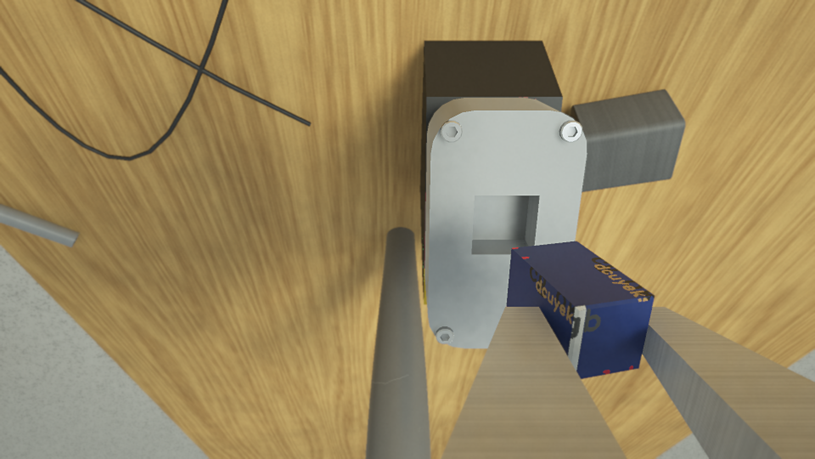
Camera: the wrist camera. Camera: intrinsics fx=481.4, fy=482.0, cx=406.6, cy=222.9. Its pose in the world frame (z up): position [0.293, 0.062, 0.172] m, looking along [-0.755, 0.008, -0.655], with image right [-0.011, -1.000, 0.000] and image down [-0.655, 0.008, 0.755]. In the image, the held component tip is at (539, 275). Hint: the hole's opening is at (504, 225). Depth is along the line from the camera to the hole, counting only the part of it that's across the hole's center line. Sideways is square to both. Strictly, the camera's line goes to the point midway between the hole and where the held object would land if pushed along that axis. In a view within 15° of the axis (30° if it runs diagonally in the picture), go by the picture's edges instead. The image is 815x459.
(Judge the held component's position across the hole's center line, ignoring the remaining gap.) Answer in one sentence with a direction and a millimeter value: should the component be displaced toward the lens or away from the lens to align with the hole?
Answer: It should be displaced 2.8 mm away from the lens.
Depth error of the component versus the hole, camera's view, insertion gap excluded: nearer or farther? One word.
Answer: nearer
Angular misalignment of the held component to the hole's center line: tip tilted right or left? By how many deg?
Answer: left, 12 deg
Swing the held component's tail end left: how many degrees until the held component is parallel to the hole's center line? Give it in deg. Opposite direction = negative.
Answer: 12
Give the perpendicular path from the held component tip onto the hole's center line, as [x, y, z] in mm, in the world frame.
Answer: [-3.0, 0.3, 1.6]
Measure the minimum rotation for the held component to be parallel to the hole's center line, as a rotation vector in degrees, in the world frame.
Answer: [-13, 0, 7]
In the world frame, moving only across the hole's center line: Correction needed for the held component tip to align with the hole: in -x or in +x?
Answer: -x
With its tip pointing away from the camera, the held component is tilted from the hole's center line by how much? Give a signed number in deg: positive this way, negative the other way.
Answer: -7
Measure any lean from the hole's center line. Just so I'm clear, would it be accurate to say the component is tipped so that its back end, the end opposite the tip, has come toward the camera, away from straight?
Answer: No
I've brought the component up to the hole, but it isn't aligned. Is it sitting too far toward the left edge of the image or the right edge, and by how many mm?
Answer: The right edge, 1.9 mm
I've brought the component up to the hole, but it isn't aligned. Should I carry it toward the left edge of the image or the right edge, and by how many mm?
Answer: The left edge, 1.9 mm
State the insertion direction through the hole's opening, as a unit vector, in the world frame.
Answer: [-0.46, 0.01, -0.89]
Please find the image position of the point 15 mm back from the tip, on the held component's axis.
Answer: (578, 311)
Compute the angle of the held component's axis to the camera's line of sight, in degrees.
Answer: 40 deg
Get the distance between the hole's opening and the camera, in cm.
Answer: 14.5 cm
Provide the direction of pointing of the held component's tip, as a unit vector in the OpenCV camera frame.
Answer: [-0.24, -0.36, 0.90]
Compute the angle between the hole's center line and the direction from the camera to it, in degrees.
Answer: 24 deg
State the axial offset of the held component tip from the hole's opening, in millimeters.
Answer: 37.9 mm
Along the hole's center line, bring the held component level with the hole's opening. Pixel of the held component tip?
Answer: (506, 215)
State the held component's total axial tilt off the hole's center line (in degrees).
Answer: 14 deg
